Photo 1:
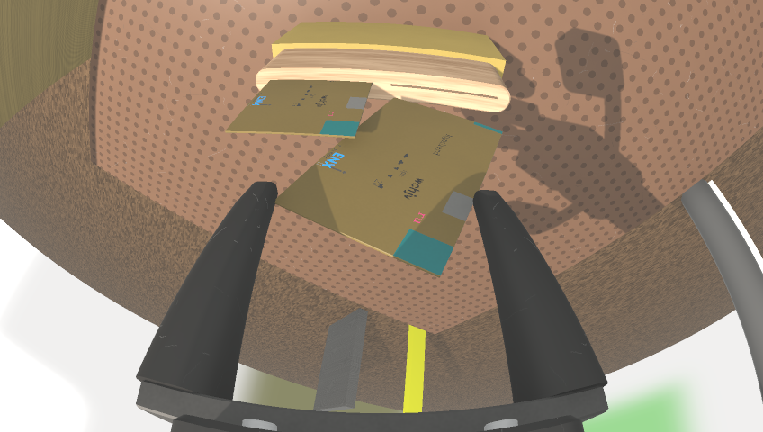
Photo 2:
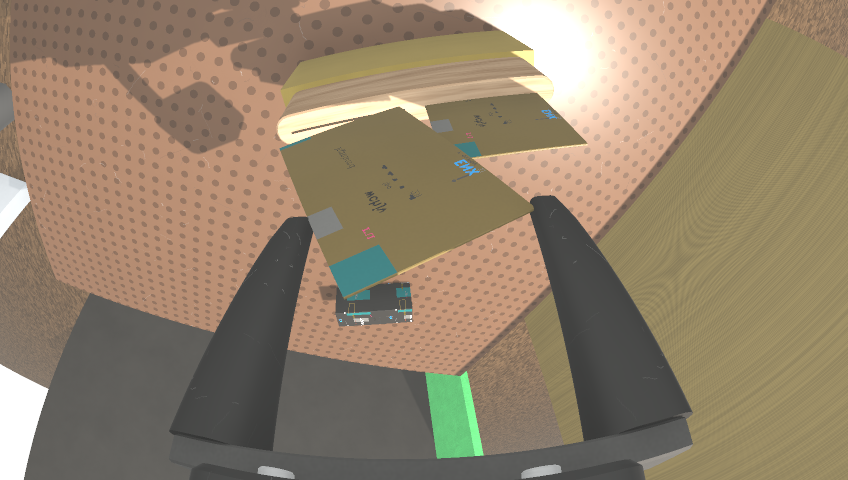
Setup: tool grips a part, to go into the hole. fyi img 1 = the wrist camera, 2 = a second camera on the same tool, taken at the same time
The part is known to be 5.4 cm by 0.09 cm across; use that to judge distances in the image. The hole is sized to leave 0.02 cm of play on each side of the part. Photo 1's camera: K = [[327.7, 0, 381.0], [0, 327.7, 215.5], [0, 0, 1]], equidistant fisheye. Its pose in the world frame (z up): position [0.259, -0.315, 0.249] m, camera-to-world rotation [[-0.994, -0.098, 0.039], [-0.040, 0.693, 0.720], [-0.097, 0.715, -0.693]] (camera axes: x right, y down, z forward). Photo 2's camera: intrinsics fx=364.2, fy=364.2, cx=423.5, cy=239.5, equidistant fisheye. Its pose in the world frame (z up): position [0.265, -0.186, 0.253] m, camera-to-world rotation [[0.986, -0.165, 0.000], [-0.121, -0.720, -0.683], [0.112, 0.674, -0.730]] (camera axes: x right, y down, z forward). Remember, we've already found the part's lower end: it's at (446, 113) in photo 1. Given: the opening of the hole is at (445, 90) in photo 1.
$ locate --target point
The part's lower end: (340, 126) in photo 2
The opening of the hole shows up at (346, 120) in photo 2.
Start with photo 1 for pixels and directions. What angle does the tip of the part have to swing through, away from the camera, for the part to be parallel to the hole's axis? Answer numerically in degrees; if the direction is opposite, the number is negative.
-7
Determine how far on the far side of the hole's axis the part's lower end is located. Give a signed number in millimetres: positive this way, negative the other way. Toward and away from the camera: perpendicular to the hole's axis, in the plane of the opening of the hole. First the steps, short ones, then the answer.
Photo 1: tip at (446, 113), hole at (445, 90)
Photo 2: tip at (340, 126), hole at (346, 120)
Let g be the gap along the axis, d the offset away from photo 1's camera, and s the offset to the right in photo 1
s ≈ -1.1 mm
In photo 1 it looks 10.7 mm out along the axis: 0.41 g + 0.91 d + 0.01 s = 10.7
In photo 2 it looks 2.6 mm out along the axis: 0.41 g - 0.72 d + 0.57 s = 2.6
Solving: g = 15.9 mm, d = 4.6 mm
Answer: 4.6
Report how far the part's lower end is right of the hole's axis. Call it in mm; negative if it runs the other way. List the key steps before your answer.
Tip at (446, 113), hole at (445, 90)
Gap along the axis ≈ 16.0 mm
Pushed straight in, it lands at (444, 99)
Its miss has a component of 2.2 px left
Scale that way ≈ 1.99 px/mm
Offset = 2.2 / 1.99 = 1.1 mm
Answer: -1.1
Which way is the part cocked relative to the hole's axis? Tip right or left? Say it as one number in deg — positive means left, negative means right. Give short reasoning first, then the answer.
Tip at (446, 113)
50 mm back along its center line: (402, 168)
If it were straight, that would be at (455, 182)
The difference has a component of 50.8 px left
At about 2.9 px/mm, that's 50.8 / 2.9 = 17.5 mm
Its back end leans asin(17.5 / 50) = 20° that way, so its tip points right
Answer: -20
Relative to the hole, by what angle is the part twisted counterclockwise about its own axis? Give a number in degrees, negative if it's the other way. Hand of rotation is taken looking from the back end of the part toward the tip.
-1
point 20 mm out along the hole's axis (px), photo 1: (448, 108)
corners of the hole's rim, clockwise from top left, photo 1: (393, 84), (496, 96), (495, 98), (393, 86)
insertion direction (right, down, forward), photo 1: [0.10, -0.71, 0.69]
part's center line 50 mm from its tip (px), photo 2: (388, 180)
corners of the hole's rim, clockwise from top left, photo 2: (293, 131), (402, 109), (402, 111), (293, 133)
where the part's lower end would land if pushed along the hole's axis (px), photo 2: (343, 111)
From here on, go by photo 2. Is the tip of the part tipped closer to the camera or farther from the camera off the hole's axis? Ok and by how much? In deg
farther, 8°
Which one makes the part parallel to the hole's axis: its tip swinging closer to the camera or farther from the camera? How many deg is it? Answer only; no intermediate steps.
closer, 8°
